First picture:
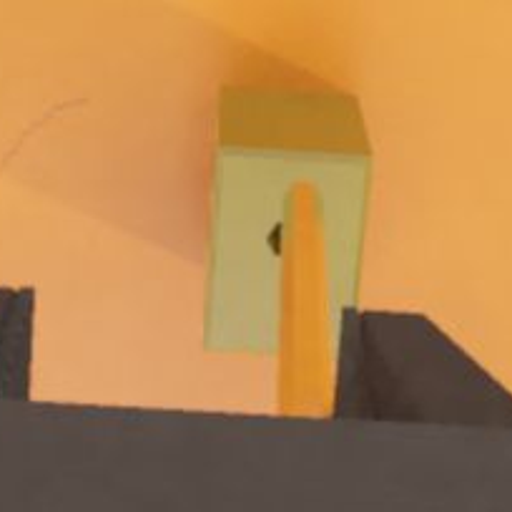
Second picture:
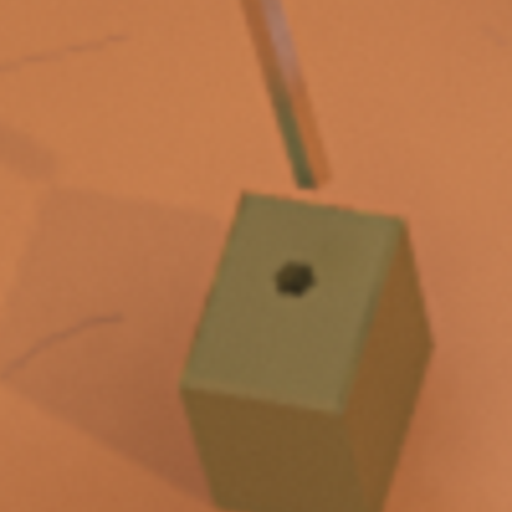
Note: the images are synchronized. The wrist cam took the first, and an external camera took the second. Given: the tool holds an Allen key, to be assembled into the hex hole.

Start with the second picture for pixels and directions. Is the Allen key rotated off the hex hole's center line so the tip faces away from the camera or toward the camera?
toward
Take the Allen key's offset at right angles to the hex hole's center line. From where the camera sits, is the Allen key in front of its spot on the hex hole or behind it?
behind
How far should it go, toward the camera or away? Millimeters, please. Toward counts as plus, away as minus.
+6.7 mm
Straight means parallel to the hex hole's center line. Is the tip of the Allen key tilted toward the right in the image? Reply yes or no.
yes
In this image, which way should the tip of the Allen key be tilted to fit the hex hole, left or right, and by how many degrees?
Left, 2 degrees
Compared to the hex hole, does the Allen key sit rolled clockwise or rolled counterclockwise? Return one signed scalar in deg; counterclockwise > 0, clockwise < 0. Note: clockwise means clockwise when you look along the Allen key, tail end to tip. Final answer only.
0
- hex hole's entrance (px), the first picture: (286, 239)
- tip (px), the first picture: (302, 198)
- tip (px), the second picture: (312, 176)
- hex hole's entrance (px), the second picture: (294, 279)
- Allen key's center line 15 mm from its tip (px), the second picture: (285, 85)
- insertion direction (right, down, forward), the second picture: [0.00, 0.42, 0.91]
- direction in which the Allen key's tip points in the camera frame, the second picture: [0.04, 0.44, 0.90]
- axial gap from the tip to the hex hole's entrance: 7.5 mm
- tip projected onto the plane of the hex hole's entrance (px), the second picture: (323, 219)
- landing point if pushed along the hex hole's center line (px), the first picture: (300, 174)
